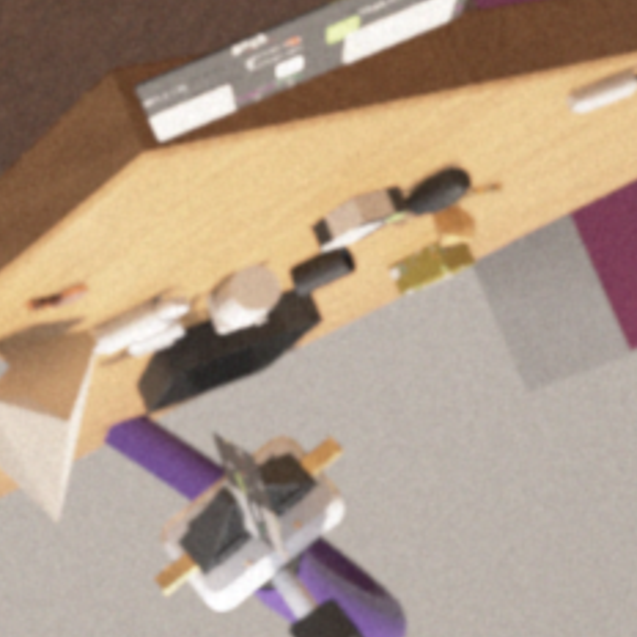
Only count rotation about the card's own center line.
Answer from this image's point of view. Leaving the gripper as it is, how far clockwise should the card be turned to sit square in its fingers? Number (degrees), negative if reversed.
-18
